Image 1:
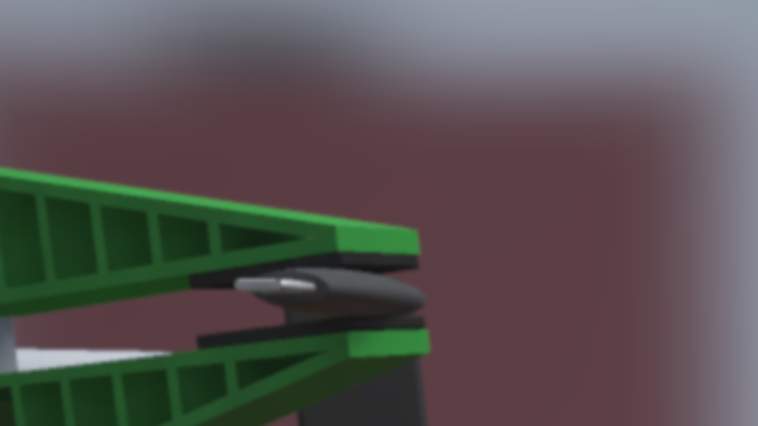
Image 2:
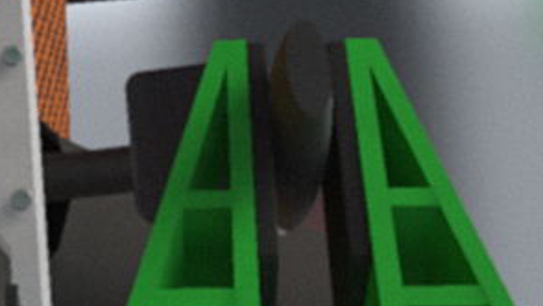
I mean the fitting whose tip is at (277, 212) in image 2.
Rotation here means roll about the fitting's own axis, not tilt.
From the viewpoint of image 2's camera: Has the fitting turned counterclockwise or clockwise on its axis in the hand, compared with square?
counterclockwise
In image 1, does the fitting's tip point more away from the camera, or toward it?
toward
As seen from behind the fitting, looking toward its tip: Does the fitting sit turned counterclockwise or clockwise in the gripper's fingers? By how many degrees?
6.1° counterclockwise
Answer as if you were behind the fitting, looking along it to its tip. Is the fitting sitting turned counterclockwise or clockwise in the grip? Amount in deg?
6.1° counterclockwise
